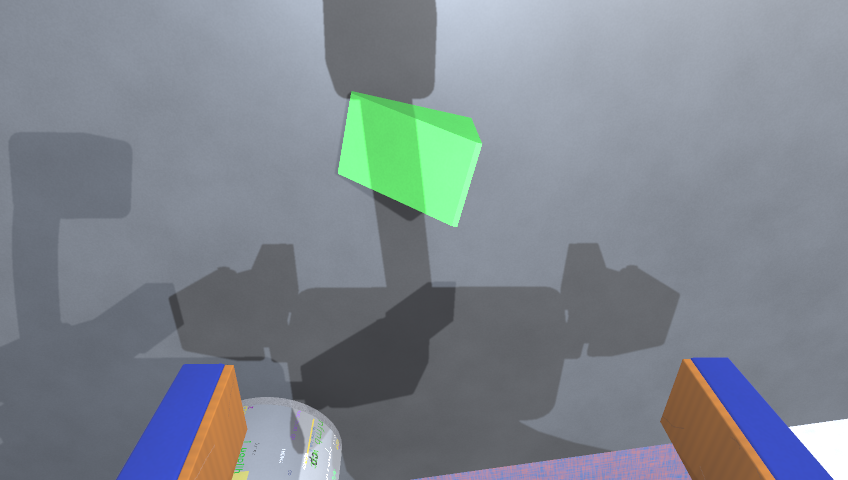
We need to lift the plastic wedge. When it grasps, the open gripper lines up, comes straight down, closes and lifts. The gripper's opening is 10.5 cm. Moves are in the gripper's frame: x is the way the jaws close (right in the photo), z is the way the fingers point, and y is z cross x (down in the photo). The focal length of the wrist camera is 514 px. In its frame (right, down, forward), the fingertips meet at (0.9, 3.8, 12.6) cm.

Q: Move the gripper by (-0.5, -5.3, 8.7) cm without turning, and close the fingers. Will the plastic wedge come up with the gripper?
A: No
